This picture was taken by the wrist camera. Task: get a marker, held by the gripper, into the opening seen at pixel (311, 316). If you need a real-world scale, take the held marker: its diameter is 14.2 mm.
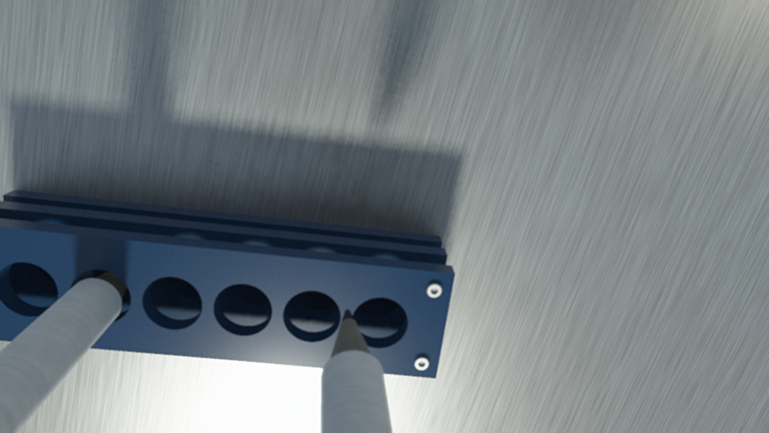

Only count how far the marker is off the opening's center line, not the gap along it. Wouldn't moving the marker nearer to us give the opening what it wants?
No
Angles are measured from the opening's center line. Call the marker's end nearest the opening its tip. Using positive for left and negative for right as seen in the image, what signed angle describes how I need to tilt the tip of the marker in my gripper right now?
-3°
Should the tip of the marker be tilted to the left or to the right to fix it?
The tip should be tilted to the right.
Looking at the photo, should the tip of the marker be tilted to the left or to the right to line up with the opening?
To the right.
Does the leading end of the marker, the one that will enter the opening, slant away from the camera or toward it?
toward
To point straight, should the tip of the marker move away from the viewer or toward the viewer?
away
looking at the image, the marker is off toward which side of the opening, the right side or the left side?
the right side
